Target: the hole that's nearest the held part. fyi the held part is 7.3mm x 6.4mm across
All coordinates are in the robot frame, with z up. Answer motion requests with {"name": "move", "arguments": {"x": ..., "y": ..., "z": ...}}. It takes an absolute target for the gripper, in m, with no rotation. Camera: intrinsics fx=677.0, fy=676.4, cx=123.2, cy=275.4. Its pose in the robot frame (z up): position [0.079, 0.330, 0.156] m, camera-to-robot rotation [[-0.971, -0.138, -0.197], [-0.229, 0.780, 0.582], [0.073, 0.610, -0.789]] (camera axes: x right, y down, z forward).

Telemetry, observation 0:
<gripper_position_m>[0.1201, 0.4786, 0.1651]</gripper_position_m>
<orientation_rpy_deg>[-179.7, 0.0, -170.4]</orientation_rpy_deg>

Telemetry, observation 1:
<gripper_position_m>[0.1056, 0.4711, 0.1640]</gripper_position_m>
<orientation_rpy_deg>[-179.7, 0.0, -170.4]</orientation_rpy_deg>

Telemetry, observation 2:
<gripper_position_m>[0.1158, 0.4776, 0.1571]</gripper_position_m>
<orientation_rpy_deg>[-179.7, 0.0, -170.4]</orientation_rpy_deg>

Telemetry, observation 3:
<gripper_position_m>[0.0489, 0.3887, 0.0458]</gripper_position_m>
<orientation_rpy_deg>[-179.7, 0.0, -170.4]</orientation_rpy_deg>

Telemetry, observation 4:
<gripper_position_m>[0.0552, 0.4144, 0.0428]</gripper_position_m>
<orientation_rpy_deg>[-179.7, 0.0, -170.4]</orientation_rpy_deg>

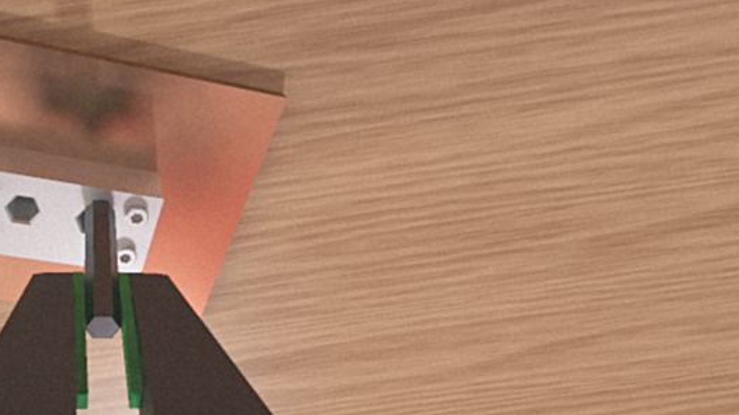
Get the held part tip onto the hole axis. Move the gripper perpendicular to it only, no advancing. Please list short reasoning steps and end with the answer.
Now at [0.0552, 0.4144, 0.0428]
Move by [0.0010, 0.0034, 0.0000]
x: 0.0552 + 0.0010 = 0.0562
y: 0.4144 + 0.0034 = 0.4178
z: 0.0428 + 0.0000 = 0.0428
Answer: {"name": "move", "arguments": {"x": 0.0562, "y": 0.4178, "z": 0.0428}}
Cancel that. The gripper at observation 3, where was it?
[0.0489, 0.3887, 0.0458]
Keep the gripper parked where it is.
{"name": "move", "arguments": {"x": 0.0552, "y": 0.4144, "z": 0.0428}}
